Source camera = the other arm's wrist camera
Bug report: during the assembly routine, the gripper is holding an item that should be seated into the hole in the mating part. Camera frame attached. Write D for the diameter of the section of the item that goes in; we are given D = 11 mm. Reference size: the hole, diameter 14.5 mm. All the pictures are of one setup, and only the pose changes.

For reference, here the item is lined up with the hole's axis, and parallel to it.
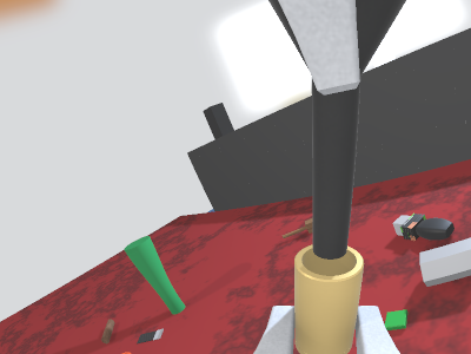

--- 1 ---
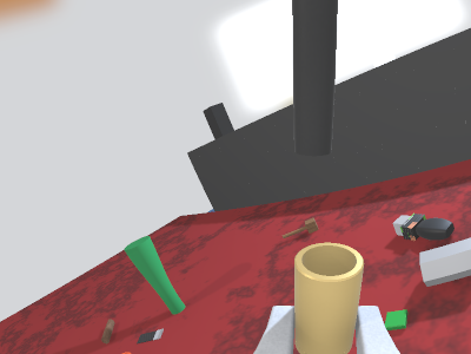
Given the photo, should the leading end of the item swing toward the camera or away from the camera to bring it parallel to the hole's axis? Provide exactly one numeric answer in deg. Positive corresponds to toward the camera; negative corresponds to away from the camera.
0
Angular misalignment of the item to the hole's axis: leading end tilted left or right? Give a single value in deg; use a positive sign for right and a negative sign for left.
0
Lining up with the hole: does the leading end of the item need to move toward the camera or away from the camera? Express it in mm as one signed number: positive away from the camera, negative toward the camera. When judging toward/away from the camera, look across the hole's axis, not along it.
-1
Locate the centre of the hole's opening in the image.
x=329, y=259
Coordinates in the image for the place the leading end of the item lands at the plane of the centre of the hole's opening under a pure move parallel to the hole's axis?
x=310, y=256

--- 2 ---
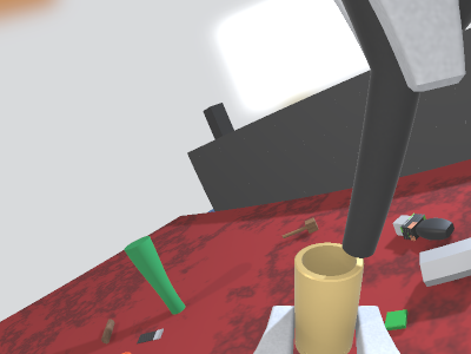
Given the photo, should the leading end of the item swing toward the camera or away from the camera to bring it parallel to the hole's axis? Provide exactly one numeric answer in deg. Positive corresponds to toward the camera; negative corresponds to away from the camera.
8
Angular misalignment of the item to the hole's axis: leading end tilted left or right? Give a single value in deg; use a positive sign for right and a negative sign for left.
-7
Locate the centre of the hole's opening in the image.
x=329, y=259
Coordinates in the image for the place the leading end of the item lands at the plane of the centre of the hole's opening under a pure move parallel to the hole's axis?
x=357, y=260

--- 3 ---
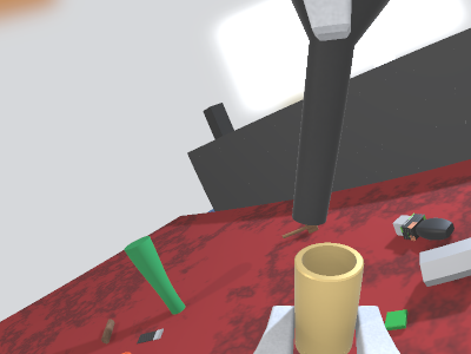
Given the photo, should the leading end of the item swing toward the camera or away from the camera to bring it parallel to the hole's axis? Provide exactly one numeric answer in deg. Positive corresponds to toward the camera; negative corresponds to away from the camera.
-4
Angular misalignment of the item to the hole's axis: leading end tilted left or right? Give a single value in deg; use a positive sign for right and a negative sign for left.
-6
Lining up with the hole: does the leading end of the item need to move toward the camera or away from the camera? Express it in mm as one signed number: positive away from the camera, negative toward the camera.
-2
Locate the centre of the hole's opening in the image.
x=329, y=259
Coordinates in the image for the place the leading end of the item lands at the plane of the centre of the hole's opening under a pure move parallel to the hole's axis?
x=308, y=254

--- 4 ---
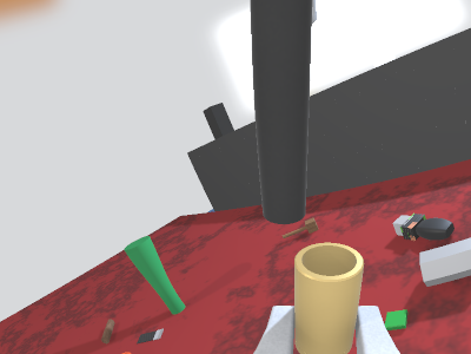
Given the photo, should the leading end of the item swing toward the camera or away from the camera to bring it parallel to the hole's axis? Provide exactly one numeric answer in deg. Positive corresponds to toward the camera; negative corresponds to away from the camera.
6
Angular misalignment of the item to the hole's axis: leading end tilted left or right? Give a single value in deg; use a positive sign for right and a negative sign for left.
0
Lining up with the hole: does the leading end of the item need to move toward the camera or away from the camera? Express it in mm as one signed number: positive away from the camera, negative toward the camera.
11
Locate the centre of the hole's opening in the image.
x=329, y=259
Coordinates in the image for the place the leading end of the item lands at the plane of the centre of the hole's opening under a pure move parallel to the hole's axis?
x=285, y=283

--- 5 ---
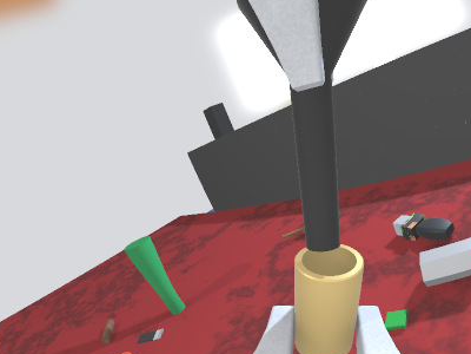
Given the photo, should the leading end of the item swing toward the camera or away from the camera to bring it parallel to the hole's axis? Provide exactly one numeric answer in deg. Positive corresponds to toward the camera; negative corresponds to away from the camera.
-12
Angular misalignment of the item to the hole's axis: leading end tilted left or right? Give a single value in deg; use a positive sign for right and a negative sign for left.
6
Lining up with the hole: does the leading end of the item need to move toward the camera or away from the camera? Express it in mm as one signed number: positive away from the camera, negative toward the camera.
0
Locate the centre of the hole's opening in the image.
x=329, y=259
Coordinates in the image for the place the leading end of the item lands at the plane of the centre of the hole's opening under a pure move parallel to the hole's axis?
x=322, y=258

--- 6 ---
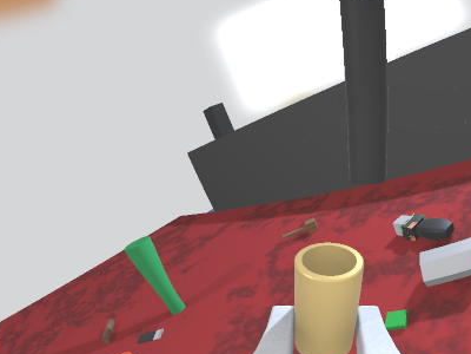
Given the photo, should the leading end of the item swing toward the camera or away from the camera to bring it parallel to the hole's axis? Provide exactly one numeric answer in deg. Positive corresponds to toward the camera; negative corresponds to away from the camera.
-7
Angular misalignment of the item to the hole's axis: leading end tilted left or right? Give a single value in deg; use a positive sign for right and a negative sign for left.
3
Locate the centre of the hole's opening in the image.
x=329, y=259
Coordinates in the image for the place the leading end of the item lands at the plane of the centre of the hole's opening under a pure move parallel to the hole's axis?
x=360, y=260

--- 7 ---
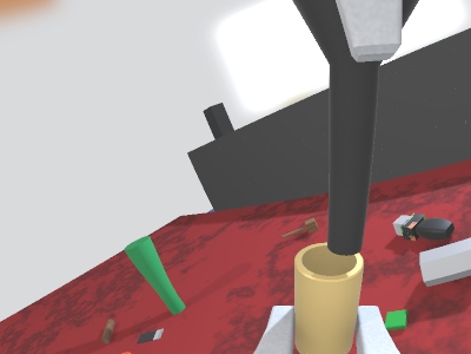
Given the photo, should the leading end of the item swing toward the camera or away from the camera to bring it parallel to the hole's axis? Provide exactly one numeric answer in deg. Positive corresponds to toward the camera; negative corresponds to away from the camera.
0
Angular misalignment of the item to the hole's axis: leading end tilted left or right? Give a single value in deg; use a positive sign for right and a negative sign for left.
0
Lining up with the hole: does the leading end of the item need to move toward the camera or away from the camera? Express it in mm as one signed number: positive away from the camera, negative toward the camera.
1
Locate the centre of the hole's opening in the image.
x=329, y=259
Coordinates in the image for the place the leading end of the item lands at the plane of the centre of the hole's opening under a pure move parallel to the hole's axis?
x=343, y=263
